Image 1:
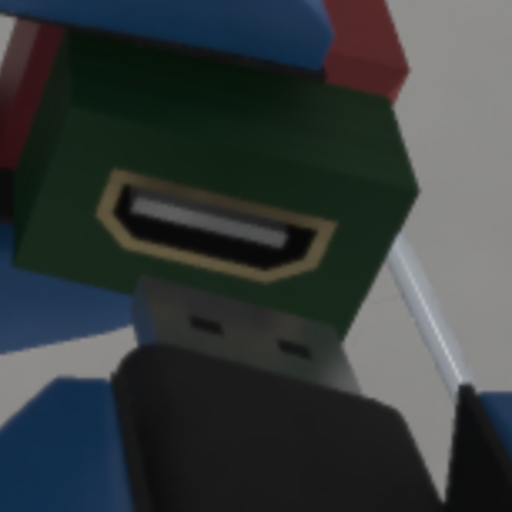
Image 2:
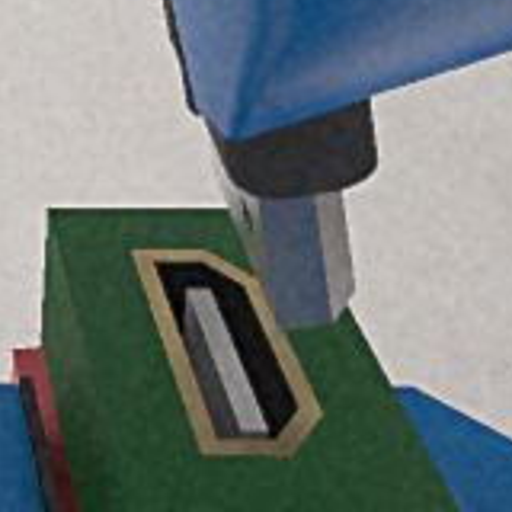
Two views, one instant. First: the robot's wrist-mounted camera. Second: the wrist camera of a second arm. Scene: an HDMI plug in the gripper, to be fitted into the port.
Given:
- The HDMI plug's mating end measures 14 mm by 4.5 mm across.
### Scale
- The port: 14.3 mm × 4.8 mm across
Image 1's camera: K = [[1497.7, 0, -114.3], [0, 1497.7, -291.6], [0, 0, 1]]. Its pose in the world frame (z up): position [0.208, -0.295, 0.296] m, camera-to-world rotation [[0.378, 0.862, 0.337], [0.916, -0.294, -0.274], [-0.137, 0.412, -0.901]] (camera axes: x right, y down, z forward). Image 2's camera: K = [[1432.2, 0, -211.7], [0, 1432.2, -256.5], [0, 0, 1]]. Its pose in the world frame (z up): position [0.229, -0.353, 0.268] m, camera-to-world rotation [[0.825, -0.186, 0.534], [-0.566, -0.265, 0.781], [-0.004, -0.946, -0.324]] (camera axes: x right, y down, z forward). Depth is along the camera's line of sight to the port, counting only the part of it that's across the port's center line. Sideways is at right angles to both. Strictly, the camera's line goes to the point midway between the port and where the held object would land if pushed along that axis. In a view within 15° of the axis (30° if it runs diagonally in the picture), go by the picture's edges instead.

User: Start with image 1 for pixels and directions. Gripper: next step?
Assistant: Swing the HDMI plug's rear end 5.8° left and 11.0° farther from the camera, pivoting on its leading end. Twist it 2.3° counterclockwise, as seen from its rear end. Shift the HDMI plug 4 mm closer to the camera. Then push it straight in.
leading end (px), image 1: [226, 325]
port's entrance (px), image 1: [210, 230]
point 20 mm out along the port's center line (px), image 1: [245, 478]
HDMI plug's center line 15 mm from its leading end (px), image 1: [275, 483]
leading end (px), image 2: [286, 243]
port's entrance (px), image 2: [226, 343]
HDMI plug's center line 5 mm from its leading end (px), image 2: [273, 164]
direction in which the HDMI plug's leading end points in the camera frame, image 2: [0.22, 0.94, 0.25]
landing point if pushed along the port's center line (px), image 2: [277, 322]
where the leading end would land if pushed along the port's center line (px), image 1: [218, 269]
